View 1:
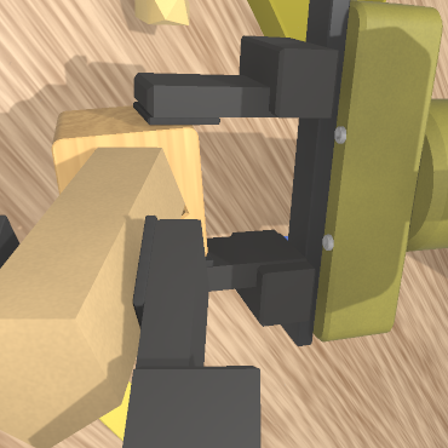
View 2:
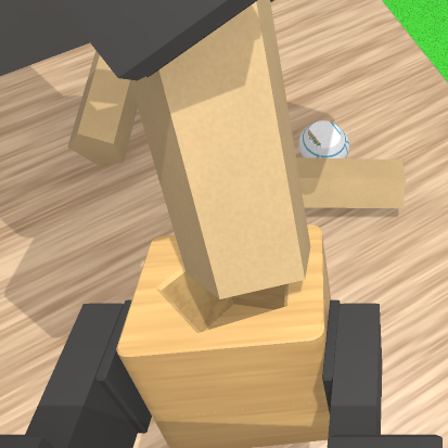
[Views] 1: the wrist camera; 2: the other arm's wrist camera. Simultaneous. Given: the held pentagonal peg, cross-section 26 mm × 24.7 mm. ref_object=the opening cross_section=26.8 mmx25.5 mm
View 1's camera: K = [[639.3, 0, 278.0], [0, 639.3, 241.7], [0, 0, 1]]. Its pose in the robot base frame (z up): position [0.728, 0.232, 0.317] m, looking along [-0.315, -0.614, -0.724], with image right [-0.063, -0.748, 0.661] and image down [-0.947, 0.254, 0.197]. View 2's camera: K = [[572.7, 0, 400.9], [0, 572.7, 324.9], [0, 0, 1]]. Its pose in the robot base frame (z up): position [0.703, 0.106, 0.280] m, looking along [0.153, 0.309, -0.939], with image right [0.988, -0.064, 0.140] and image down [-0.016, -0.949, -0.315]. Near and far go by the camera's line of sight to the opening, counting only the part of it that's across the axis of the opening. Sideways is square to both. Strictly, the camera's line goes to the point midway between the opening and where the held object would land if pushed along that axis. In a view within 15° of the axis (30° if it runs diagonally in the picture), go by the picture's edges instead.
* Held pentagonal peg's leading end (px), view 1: (134, 188)
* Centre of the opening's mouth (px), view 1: (134, 204)
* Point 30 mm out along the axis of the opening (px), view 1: (142, 249)
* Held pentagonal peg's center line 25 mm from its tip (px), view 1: (112, 229)
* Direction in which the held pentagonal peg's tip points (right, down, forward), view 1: [-0.01, -0.44, 0.90]
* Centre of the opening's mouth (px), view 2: (229, 281)
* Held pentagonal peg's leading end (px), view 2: (253, 267)
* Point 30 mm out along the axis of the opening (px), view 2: (189, 148)
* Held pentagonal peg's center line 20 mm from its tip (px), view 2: (231, 169)
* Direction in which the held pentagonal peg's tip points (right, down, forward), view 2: [0.07, 0.85, 0.51]
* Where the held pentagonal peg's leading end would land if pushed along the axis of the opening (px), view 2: (257, 280)
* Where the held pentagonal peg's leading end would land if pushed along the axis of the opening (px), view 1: (133, 184)

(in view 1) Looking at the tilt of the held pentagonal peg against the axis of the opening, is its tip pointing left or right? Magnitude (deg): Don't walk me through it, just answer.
15° right

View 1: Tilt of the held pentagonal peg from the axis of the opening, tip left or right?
Right

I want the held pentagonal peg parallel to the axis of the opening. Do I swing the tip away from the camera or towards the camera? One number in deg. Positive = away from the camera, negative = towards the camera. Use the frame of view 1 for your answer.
1

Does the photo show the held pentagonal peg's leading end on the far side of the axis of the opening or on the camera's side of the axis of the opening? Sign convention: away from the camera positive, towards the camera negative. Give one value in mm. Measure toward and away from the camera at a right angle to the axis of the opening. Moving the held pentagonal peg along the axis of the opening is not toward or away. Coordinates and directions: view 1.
-5.6

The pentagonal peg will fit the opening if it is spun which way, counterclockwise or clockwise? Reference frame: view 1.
counterclockwise

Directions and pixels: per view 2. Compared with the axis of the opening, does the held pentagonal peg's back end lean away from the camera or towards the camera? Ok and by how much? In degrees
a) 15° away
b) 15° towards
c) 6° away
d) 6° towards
a

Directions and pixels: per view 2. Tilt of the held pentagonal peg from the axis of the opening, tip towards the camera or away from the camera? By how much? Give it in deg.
15° towards
